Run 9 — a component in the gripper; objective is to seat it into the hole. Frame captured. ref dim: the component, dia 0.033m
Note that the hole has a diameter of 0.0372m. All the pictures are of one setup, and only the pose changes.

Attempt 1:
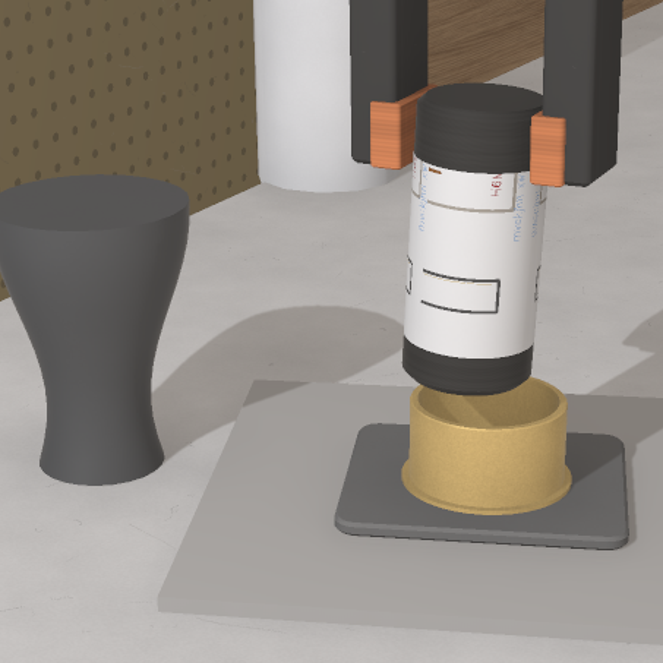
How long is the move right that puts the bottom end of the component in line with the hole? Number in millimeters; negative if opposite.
6.0

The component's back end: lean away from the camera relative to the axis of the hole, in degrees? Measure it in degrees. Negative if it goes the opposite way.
0

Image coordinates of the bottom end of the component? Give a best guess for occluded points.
[466, 373]

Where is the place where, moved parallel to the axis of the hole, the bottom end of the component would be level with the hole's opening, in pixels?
[465, 411]

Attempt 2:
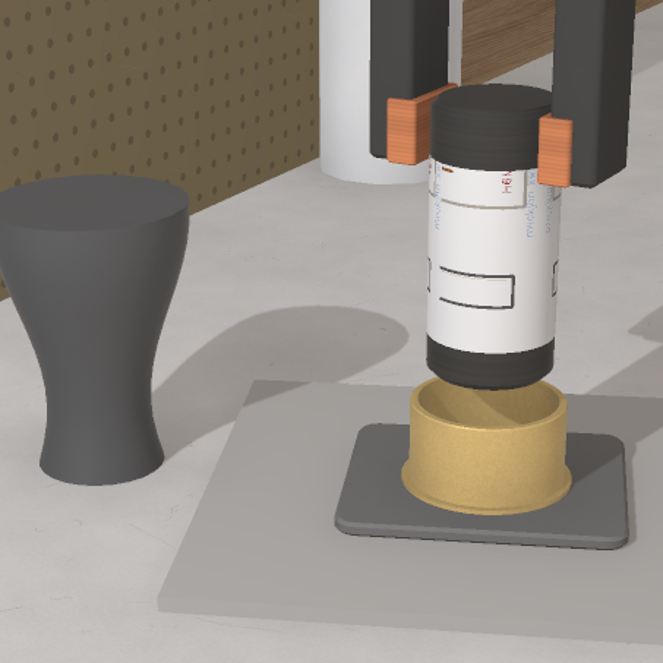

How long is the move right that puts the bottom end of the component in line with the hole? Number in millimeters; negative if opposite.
0.0

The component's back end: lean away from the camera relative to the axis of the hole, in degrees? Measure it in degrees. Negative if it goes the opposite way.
0

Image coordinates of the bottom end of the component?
[489, 369]

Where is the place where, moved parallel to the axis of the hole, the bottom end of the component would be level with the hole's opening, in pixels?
[488, 398]

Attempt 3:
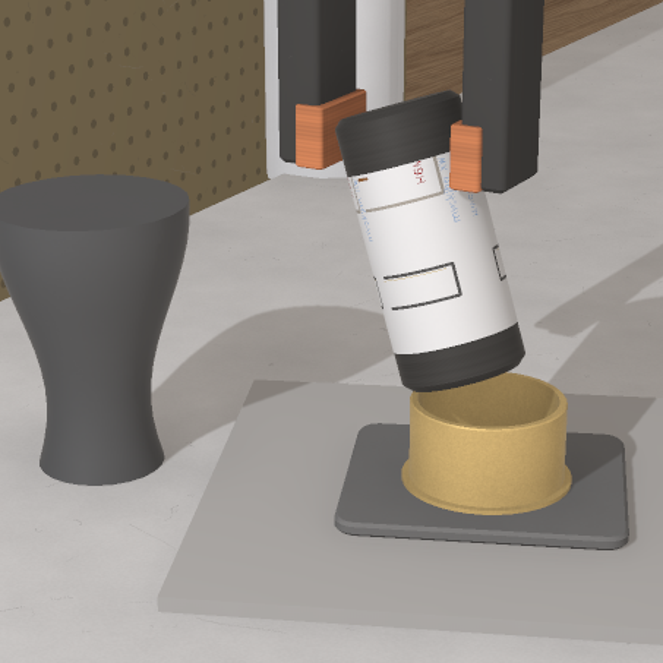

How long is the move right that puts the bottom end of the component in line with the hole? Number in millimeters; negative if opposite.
6.1

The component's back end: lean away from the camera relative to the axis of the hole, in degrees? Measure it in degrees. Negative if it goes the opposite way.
11

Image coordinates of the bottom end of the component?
[465, 375]

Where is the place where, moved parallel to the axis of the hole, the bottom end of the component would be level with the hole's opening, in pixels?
[464, 401]

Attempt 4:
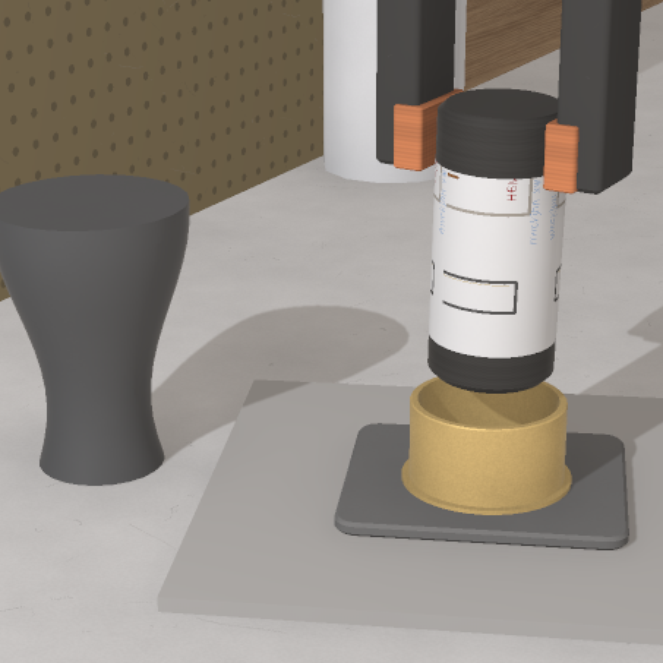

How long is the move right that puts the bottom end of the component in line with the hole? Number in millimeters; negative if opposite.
-0.2

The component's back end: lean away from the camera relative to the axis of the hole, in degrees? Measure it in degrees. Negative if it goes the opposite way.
-2

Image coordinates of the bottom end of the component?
[490, 371]

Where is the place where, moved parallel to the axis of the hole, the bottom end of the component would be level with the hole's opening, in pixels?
[489, 393]

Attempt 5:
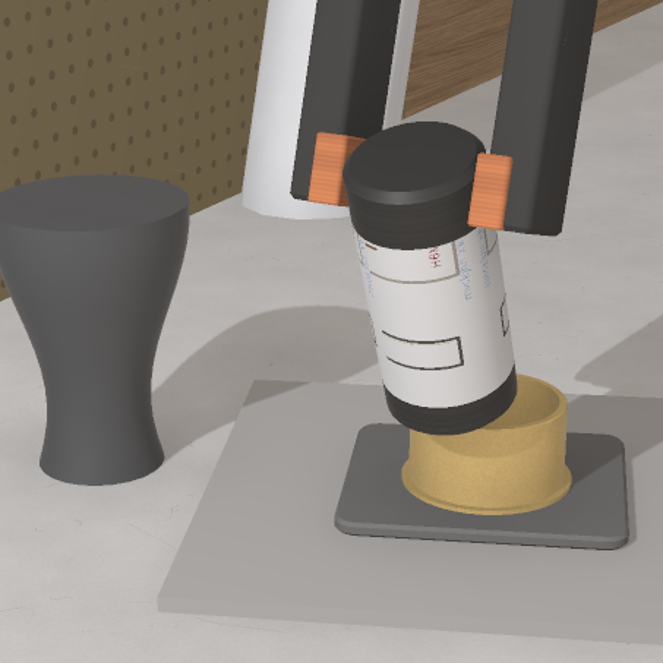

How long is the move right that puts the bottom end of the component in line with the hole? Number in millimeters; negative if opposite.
9.2

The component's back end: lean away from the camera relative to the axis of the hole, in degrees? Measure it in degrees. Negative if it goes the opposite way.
-18

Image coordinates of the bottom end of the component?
[452, 397]

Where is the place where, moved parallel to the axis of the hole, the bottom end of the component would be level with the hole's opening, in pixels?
[451, 428]

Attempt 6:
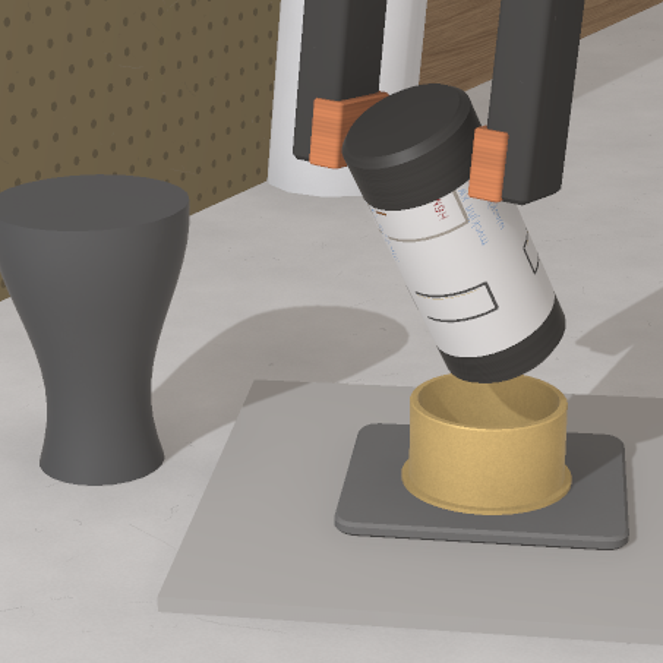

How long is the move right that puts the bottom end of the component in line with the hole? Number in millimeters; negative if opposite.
-4.5

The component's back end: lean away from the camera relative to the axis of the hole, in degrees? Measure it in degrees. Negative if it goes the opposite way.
-18

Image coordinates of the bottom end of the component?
[507, 345]

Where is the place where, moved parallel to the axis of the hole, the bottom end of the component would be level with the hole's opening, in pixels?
[505, 400]

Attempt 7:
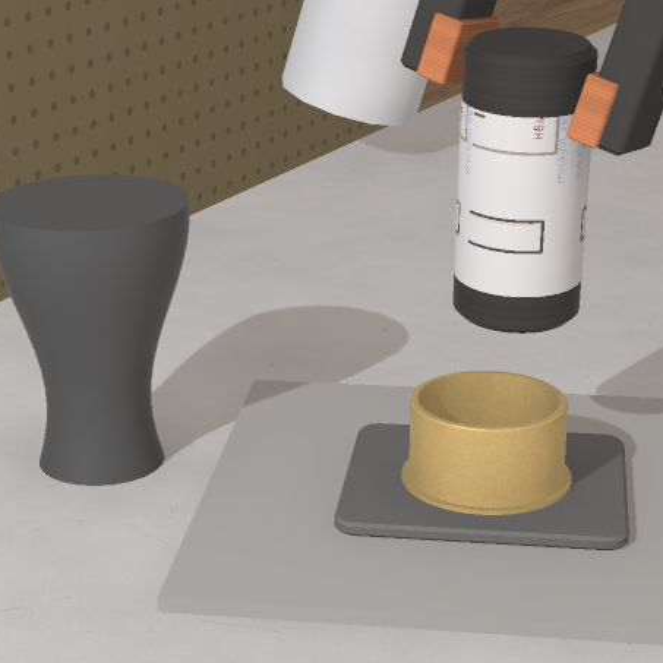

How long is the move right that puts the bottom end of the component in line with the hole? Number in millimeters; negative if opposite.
-6.3

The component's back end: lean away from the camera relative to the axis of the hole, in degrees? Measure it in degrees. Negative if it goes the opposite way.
-3

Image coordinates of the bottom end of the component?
[515, 311]

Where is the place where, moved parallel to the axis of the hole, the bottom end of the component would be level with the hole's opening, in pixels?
[512, 384]

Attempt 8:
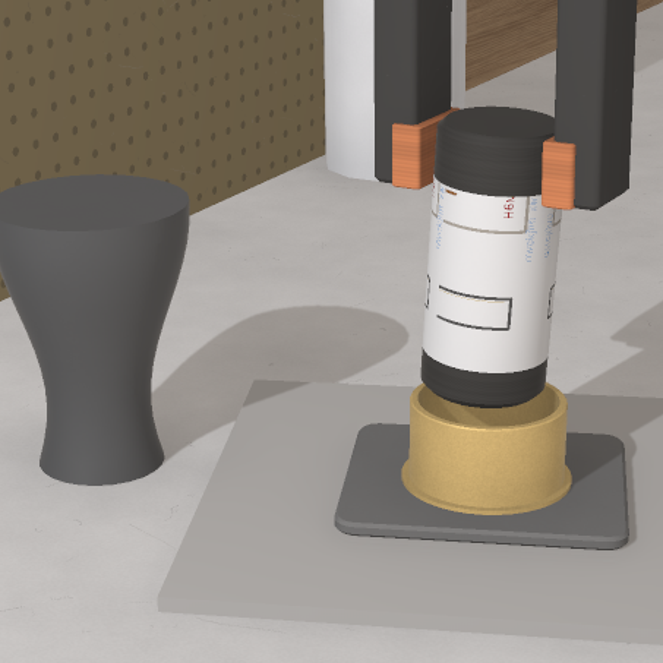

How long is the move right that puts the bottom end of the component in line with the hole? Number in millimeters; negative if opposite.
1.8

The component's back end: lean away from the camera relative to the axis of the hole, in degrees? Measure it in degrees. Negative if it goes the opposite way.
-1

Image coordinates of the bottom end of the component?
[482, 385]

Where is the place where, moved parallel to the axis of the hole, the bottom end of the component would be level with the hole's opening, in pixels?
[482, 389]
